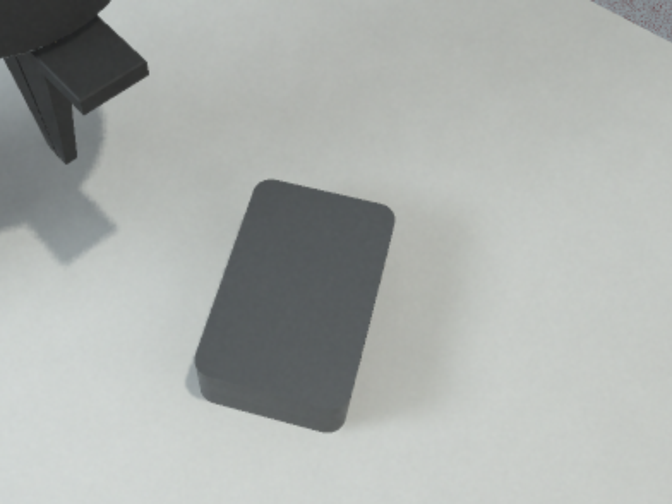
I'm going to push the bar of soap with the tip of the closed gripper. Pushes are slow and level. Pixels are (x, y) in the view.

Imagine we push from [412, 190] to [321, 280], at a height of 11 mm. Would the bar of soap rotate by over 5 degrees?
No.
